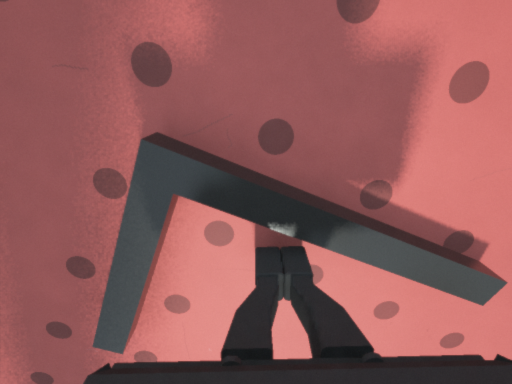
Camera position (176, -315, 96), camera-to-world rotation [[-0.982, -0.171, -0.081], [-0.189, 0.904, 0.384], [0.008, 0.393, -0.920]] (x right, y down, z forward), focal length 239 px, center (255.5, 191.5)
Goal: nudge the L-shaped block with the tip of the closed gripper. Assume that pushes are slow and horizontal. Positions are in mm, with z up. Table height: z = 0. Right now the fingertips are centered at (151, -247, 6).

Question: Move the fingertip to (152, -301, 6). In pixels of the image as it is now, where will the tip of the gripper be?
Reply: (308, 142)

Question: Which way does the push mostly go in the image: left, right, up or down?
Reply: up

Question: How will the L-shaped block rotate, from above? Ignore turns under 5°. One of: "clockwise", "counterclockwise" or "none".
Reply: counterclockwise

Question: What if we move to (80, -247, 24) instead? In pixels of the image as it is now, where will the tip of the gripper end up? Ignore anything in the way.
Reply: (448, 310)
